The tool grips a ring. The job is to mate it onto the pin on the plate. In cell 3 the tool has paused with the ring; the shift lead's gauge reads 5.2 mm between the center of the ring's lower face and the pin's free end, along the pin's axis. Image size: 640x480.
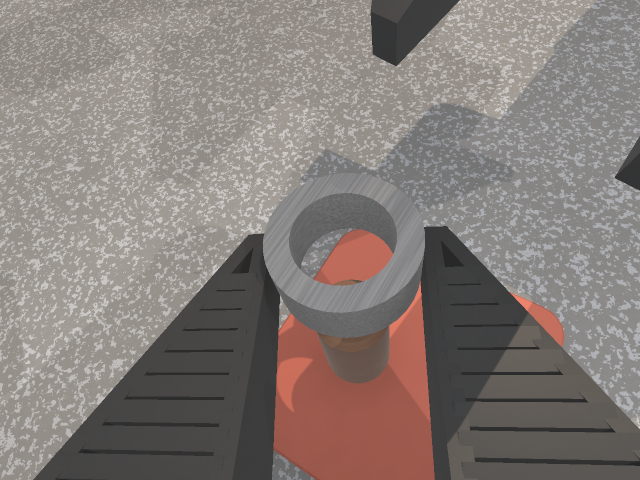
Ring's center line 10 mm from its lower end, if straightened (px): [344, 245]
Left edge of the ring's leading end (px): [277, 280]
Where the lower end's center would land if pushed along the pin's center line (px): [349, 279]
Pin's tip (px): [350, 311]
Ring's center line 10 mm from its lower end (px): [343, 245]
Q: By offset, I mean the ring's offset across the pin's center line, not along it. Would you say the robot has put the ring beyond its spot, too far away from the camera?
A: Yes
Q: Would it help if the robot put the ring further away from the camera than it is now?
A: No
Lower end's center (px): [347, 268]
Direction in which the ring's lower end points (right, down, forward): [0.13, 0.51, 0.85]
